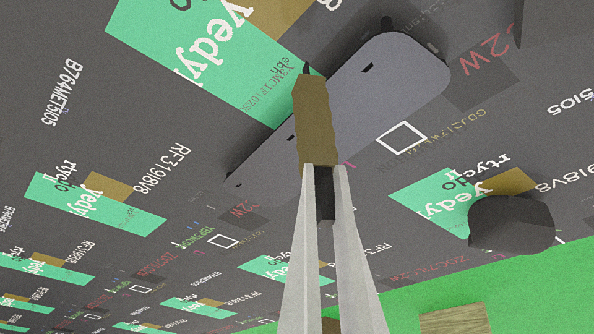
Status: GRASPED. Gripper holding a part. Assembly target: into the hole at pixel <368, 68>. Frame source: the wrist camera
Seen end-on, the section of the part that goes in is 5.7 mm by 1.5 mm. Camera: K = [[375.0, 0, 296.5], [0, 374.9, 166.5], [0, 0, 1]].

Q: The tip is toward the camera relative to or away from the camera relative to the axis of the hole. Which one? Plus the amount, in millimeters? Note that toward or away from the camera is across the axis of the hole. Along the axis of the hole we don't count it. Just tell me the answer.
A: toward, 3.7 mm
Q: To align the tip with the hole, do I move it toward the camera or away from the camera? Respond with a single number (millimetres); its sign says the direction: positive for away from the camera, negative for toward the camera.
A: +3.7
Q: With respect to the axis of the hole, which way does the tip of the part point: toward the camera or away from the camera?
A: toward
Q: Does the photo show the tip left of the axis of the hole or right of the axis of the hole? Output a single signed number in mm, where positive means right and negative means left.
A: -27.7
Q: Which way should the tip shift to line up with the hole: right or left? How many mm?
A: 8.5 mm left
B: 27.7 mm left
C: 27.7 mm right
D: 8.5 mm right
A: C
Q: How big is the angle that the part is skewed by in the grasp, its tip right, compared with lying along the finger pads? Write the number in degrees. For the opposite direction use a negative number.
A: -6
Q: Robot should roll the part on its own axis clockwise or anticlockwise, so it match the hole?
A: clockwise
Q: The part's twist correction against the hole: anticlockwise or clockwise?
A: The twist correction is clockwise.
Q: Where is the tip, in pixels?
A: [305, 65]
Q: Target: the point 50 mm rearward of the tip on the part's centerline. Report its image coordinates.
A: [318, 162]
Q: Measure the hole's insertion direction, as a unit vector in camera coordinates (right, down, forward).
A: [0.05, -0.81, 0.59]
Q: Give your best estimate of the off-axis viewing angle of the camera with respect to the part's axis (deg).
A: 46°
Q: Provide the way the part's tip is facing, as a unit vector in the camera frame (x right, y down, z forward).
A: [-0.09, -0.87, 0.48]
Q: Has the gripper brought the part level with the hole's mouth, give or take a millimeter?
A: yes
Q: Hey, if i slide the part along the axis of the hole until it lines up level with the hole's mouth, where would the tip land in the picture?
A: [305, 64]
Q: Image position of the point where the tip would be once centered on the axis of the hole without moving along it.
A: [368, 68]
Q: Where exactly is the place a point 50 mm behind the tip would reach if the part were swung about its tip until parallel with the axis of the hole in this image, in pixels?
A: [300, 152]
